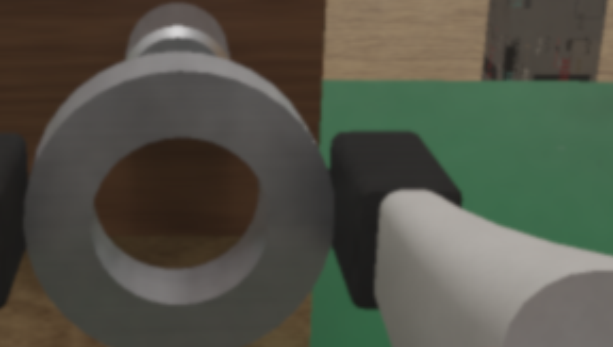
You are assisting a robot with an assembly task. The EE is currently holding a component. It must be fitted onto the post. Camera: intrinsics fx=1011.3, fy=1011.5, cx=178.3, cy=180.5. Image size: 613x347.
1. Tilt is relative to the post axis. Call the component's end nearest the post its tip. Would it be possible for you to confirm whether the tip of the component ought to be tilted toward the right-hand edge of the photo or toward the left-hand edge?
It ought to be tilted toward the right-hand edge.
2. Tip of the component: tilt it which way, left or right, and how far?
3° to the right
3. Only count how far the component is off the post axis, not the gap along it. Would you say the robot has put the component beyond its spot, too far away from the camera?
Yes
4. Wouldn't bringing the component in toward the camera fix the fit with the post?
Yes
